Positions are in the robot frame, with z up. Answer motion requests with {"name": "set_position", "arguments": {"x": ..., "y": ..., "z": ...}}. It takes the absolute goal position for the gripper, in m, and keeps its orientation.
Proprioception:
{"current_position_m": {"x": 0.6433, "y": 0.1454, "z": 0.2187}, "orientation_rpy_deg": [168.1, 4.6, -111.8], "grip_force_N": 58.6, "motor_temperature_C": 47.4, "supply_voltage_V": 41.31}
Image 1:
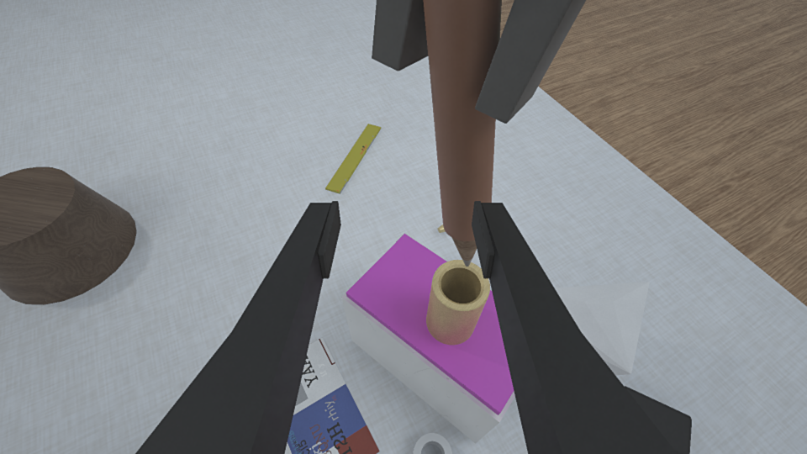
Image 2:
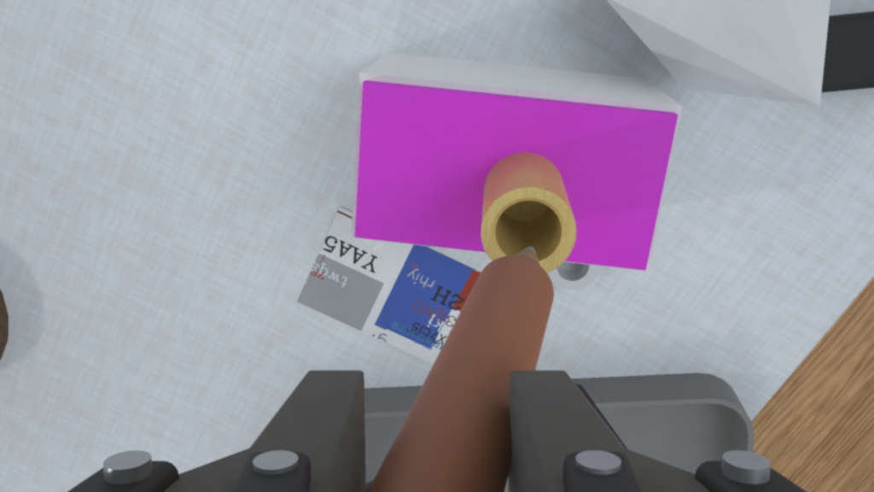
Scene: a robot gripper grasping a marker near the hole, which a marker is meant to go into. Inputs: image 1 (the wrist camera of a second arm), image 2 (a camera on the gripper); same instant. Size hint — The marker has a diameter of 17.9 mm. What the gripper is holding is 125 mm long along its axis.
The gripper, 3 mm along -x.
{"name": "set_position", "arguments": {"x": 0.6403, "y": 0.1454, "z": 0.2187}}
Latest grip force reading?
58.6 N
